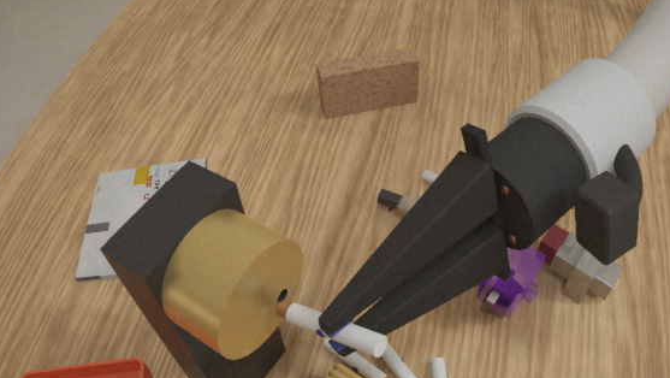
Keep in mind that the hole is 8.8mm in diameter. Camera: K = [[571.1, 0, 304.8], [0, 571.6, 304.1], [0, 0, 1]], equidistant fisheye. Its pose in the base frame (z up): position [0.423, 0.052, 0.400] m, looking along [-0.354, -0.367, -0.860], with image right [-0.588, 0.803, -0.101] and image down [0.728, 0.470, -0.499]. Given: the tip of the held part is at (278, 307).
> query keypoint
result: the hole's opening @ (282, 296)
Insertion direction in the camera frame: [-0.80, -0.47, 0.37]
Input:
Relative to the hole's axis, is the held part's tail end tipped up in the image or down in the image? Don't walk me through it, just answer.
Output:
Up
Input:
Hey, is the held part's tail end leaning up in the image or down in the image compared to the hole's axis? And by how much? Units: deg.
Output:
Up, 7.7°
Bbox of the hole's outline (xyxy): [277, 288, 287, 303]
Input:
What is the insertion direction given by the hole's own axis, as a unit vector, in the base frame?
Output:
[0.00, -1.00, 0.00]
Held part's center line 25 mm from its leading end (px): (314, 320)
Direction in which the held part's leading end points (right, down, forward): [-0.74, -0.27, 0.62]
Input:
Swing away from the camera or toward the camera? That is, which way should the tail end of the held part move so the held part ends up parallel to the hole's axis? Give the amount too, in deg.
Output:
Away, 17.3°
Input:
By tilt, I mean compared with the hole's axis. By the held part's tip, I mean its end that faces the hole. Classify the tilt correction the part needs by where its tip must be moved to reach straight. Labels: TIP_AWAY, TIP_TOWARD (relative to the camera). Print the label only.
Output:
TIP_TOWARD
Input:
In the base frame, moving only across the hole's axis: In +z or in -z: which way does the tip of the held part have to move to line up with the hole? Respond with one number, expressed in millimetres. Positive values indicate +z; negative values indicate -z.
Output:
-0.1
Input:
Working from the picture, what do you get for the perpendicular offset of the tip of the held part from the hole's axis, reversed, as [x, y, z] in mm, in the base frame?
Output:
[-6.5, 0.0, -0.1]
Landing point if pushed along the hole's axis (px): (274, 305)
